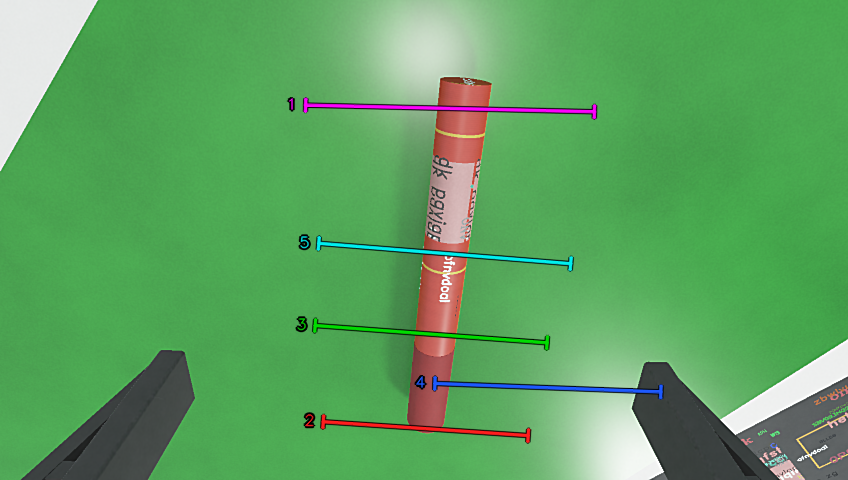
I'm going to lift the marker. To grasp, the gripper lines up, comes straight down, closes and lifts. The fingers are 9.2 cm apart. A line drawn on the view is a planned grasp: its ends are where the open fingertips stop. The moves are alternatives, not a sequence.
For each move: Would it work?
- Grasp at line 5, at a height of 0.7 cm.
Yes
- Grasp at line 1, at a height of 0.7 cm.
Yes
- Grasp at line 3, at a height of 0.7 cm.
Yes
